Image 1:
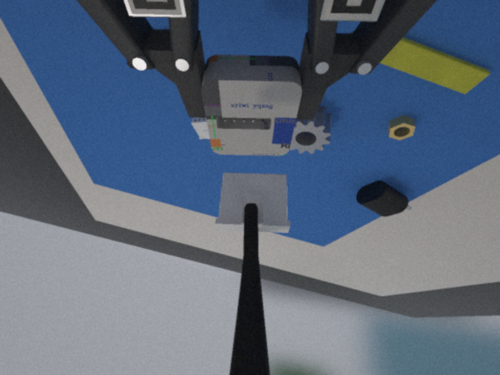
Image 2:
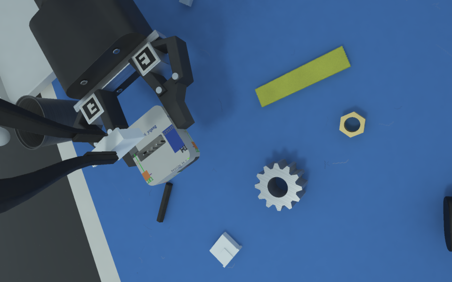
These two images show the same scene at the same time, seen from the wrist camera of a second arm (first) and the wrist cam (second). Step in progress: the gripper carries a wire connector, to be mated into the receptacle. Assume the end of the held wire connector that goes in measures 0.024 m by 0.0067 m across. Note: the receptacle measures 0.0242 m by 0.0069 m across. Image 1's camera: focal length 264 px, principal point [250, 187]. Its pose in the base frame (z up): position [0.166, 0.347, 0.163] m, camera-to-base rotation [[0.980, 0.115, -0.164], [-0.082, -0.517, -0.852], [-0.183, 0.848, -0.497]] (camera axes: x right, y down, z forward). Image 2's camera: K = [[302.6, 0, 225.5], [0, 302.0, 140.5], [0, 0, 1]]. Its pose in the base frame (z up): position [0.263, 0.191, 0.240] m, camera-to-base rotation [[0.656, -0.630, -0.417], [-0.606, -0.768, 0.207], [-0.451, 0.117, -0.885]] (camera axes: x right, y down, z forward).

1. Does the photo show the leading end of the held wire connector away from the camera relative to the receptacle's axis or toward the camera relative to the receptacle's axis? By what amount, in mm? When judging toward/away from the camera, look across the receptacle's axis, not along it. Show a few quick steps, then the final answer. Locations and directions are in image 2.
Image 2: leading end at [128, 144], receptacle at [150, 148]
Image 1: leading end at [254, 177], receptacle at [243, 123]
Let g be the gap along the axis, d the offset away from image 2's camera, and s the offset downward in image 2
s ≈ -3.1 mm
In image 2 it looks 12.5 mm out along the axis: 0.55 g + 0.83 d + 0.01 s = 12.5
In image 1 it looks 20.0 mm out along the axis: 0.71 g - 0.35 d + 0.61 s = 20.0
Solving: g = 28.9 mm, d = -4.0 mm
=> toward, 4.0 mm
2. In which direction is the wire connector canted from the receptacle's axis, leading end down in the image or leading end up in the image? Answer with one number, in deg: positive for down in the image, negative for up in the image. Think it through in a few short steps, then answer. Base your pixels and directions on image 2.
Leading end at [128, 144]
20 mm back along its center line: [105, 147]
If it were straight, that would be at [104, 145]
The difference has a component of 2.9 px down in the image
At about 1.9 px/mm, that's 2.9 / 1.9 = 1.5 mm
Its rear end leans asin(1.5 / 20) = 4° that way, so its leading end points up in the image
=> -4
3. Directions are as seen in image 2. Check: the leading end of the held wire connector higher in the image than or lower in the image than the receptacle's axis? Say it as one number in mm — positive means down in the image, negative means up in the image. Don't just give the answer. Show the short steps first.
Leading end at [128, 144], receptacle at [150, 148]
Gap along the axis ≈ 28.8 mm
Pushed straight in, it lands at [155, 143]
Its miss has a component of 4.5 px up in the image
Scale that way ≈ 1.47 px/mm
Offset = 4.5 / 1.47 = 3.1 mm
=> -3.1
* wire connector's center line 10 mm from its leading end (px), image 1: [253, 201]
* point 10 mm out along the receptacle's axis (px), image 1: [243, 140]
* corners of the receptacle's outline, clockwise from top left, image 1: [215, 117], [271, 118], [270, 129], [217, 128]
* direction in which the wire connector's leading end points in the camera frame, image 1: [0.05, -0.89, 0.45]
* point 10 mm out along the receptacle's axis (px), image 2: [142, 148]
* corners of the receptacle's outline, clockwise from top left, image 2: [136, 153], [161, 133], [166, 142], [140, 162]
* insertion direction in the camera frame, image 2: [0.33, -0.01, 0.94]
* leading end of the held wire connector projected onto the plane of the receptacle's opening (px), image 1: [255, 123]
